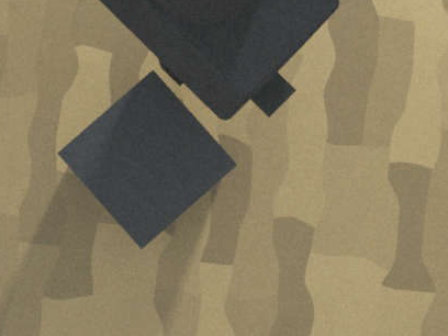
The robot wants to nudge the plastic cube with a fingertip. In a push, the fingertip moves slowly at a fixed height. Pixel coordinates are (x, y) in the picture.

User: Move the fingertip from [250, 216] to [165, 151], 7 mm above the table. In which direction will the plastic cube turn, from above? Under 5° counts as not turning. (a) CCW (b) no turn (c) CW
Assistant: a
